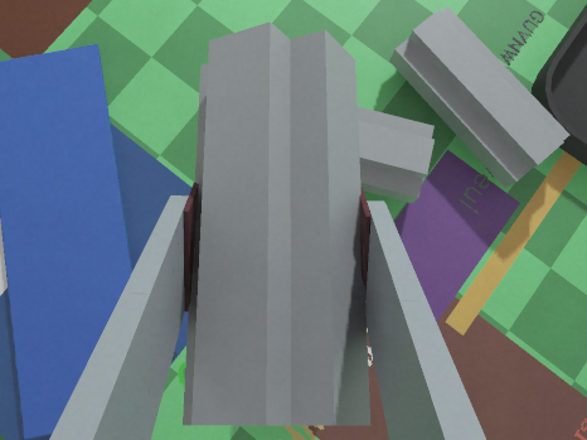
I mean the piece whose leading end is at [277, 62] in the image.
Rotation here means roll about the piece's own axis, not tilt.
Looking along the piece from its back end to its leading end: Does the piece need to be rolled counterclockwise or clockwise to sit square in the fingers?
Clockwise
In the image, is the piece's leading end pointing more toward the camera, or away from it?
Away
